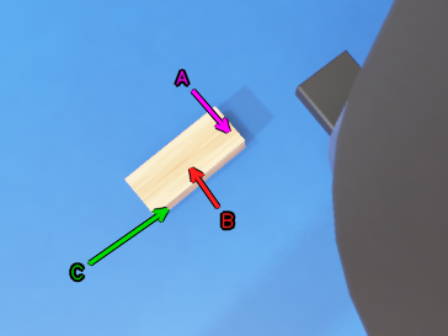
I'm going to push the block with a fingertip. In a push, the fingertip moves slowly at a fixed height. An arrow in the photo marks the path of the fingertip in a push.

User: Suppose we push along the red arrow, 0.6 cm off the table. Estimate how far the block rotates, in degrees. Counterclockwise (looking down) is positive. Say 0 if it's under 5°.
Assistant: 0
